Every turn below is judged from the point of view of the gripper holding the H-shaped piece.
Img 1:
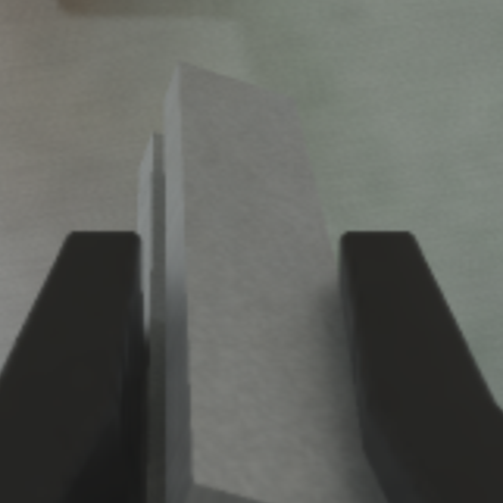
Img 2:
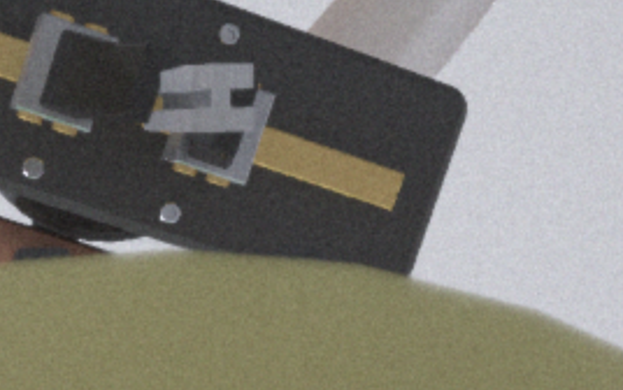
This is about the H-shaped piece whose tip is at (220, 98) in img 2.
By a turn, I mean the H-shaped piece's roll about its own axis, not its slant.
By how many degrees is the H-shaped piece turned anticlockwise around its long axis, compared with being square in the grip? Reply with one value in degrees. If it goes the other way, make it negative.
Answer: -20
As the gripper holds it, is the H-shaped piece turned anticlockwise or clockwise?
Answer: clockwise
